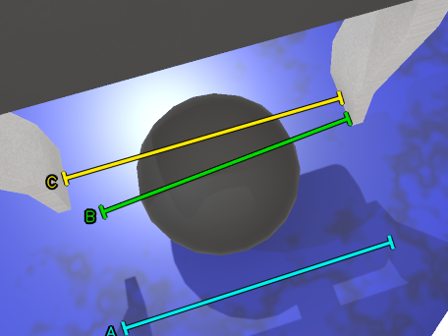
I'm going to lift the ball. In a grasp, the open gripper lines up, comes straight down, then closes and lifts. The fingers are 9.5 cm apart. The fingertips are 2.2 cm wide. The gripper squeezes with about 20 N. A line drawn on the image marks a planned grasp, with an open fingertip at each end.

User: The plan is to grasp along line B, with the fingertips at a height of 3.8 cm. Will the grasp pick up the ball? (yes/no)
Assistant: yes
